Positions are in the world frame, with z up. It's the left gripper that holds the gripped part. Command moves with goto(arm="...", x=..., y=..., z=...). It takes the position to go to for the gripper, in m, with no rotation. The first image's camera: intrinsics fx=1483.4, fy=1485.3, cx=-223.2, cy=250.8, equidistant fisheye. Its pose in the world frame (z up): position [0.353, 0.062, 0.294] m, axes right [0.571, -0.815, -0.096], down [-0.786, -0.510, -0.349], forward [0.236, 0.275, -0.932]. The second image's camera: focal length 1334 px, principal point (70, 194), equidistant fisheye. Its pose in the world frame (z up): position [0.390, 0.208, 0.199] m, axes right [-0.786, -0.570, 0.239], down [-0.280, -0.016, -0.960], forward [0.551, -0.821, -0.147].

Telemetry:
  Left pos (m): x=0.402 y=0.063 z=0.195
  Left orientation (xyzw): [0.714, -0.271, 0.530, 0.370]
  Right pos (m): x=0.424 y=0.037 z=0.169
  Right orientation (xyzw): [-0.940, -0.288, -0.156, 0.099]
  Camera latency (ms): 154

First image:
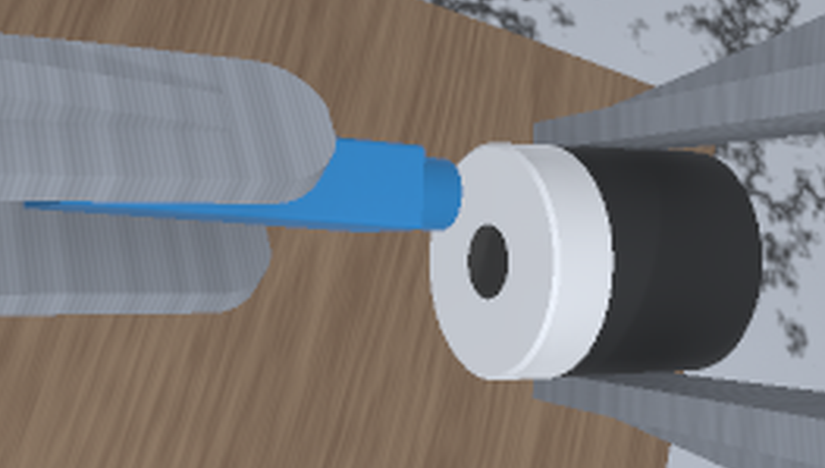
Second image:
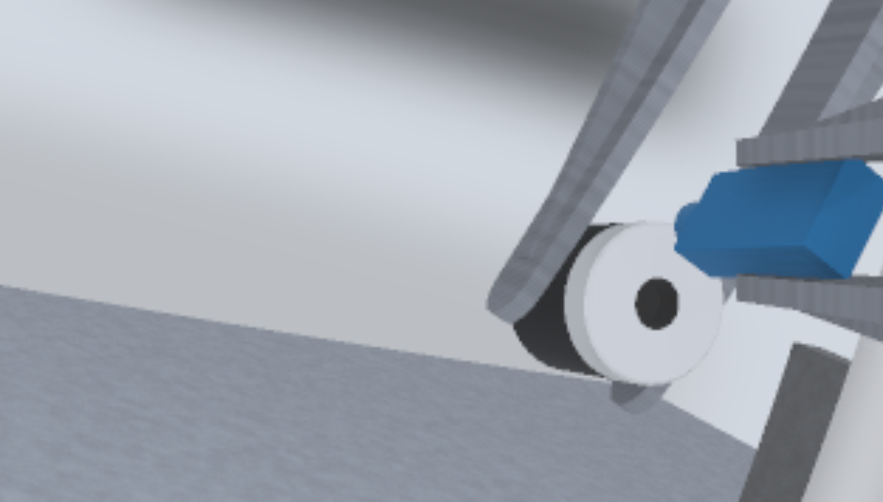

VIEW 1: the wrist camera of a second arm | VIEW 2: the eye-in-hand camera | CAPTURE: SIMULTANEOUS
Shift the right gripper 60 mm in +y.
goto(arm="right", x=0.424, y=0.097, z=0.169)
